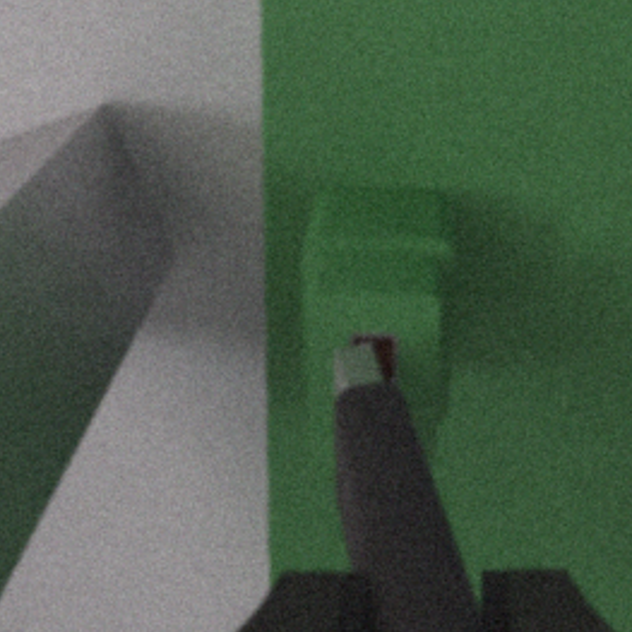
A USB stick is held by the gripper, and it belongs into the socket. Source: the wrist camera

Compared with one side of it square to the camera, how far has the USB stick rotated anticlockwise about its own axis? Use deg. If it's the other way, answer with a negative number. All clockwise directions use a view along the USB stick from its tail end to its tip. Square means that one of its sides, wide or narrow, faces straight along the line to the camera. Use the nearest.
-13.0

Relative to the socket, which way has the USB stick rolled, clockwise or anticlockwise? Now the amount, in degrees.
Anticlockwise, 1.2°

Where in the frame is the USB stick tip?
(353,391)

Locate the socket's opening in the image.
(373,383)

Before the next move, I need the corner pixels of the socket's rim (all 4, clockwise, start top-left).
(353,336), (394,336), (392,429), (352,428)

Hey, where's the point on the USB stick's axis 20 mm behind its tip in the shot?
(380,488)

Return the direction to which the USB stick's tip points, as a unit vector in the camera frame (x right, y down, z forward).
[-0.22, -0.26, 0.94]

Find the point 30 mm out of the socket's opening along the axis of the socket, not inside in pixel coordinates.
(360,536)

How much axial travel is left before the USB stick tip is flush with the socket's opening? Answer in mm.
2 mm

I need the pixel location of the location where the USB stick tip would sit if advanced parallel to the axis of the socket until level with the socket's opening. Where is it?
(354,384)

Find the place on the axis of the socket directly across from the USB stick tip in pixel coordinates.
(372,390)

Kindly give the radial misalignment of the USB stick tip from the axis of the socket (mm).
2 mm
